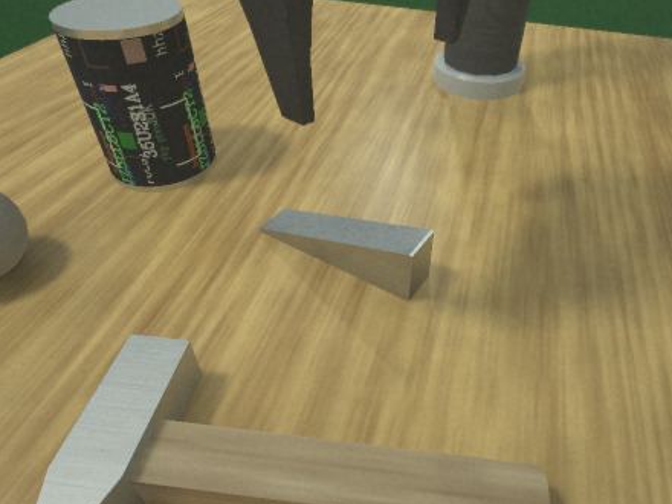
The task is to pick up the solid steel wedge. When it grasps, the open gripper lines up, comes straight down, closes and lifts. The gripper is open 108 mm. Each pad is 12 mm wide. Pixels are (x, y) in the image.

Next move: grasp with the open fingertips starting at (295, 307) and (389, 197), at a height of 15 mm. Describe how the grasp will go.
It's held firmly, and lifts cleanly.
